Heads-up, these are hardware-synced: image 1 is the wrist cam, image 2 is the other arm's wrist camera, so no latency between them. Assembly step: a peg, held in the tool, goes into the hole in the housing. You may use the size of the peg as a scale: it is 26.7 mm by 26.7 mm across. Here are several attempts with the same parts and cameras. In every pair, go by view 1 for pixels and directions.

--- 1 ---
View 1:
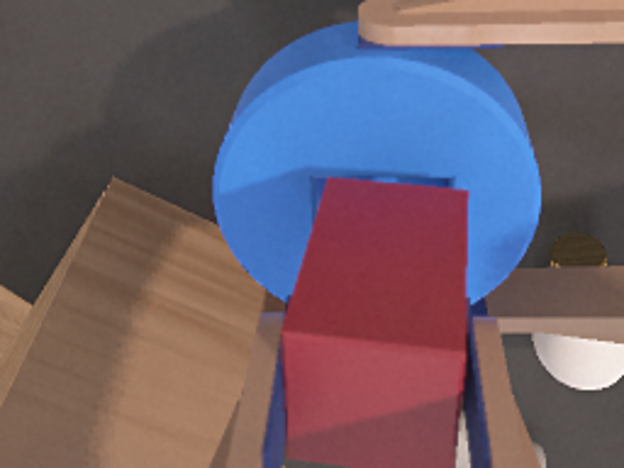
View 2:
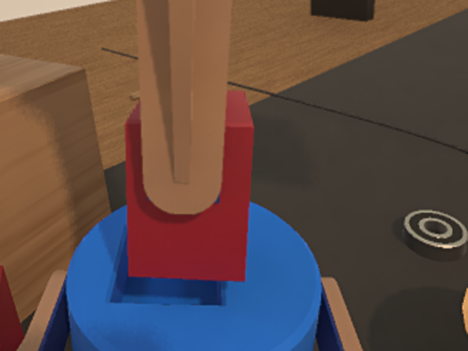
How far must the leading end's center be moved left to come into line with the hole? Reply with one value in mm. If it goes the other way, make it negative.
2.6
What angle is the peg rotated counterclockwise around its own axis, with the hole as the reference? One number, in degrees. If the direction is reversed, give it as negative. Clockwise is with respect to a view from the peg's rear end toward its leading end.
-2
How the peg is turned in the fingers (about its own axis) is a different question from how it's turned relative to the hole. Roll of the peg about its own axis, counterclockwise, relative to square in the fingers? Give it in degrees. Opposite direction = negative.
-1
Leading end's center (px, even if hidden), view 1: (395, 237)
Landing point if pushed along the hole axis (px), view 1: (396, 213)

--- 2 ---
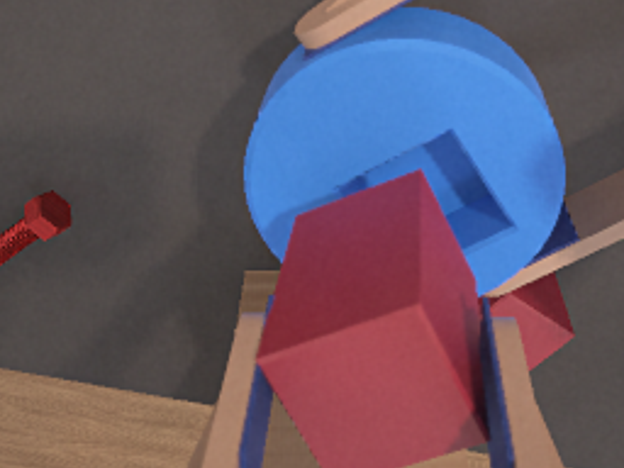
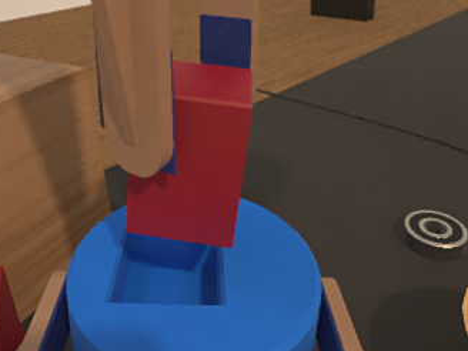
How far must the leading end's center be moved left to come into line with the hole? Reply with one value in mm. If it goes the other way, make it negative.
-8.1
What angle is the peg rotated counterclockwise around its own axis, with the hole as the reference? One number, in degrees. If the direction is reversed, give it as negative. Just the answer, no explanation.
-7
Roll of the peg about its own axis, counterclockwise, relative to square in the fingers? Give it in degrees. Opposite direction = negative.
26
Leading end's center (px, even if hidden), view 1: (386, 245)
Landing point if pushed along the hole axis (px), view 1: (387, 209)

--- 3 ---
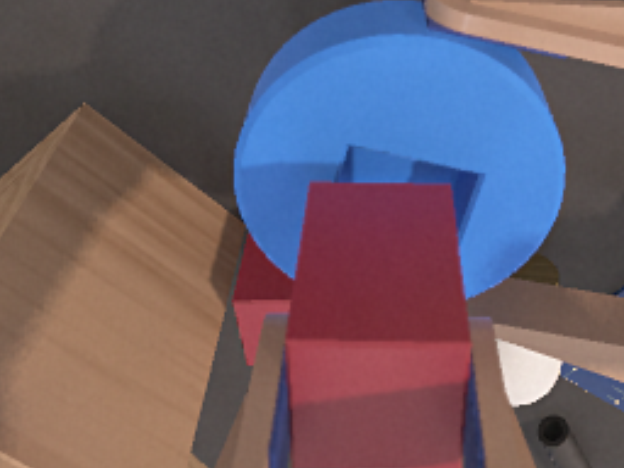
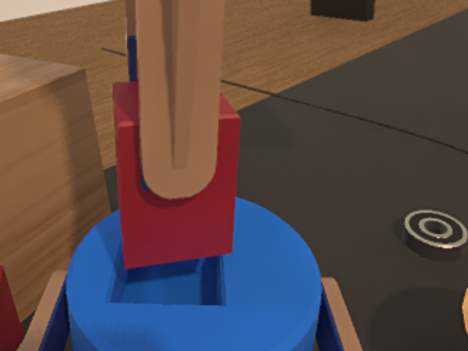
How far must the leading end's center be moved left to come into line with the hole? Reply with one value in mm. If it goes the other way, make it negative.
-3.7
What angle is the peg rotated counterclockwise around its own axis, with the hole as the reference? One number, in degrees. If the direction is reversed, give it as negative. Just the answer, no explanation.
13
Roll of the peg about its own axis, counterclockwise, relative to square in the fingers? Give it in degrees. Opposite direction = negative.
0
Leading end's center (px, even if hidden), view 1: (379, 237)
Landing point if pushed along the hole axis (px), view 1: (379, 212)

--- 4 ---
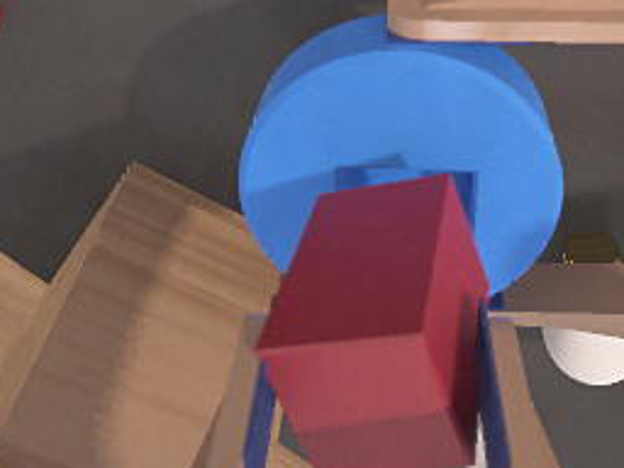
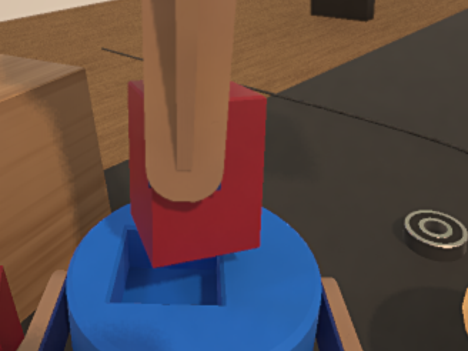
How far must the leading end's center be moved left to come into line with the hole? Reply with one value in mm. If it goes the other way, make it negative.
0.0
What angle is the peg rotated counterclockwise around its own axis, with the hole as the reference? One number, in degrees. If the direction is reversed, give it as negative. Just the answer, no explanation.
20
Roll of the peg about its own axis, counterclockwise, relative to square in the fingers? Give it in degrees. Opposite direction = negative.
20
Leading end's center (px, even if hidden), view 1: (404, 236)
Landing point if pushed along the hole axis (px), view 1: (405, 204)
